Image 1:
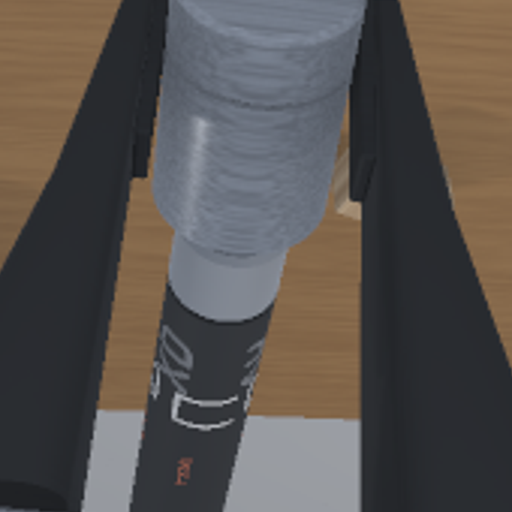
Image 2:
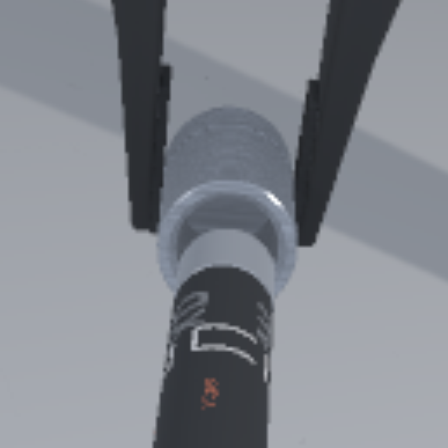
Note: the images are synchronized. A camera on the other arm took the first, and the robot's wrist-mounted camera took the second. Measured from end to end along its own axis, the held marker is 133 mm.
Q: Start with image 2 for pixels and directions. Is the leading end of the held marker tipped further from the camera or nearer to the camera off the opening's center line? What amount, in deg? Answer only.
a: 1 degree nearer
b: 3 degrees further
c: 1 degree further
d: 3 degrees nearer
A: d

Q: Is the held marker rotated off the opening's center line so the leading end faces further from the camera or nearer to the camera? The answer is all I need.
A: nearer

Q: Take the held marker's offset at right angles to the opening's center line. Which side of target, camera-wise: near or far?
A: Far.

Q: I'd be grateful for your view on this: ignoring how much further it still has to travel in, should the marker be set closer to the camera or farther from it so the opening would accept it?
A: closer
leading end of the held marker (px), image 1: (235, 217)
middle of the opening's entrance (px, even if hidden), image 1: (239, 192)
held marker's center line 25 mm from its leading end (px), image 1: (212, 331)
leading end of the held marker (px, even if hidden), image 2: (226, 272)
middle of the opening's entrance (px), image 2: (227, 251)
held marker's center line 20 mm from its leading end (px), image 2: (220, 334)
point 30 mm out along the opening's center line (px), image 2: (226, 336)
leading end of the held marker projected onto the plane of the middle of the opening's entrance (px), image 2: (226, 257)
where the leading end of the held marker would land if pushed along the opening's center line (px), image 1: (240, 187)
